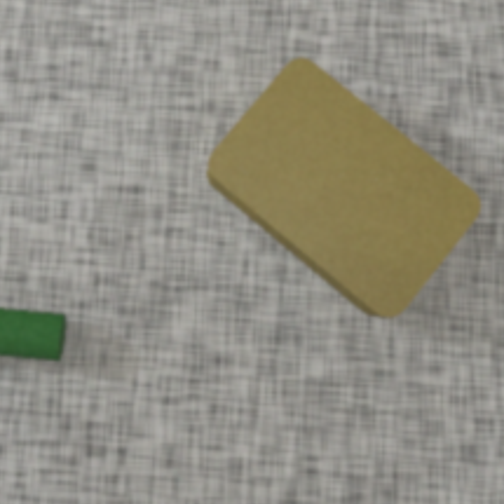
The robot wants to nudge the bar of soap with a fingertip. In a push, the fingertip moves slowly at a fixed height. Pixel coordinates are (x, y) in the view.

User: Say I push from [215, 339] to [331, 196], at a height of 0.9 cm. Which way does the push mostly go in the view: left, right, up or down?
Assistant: up

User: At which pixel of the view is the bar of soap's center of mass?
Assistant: [338, 188]

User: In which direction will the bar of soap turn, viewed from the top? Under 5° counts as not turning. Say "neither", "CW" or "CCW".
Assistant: neither
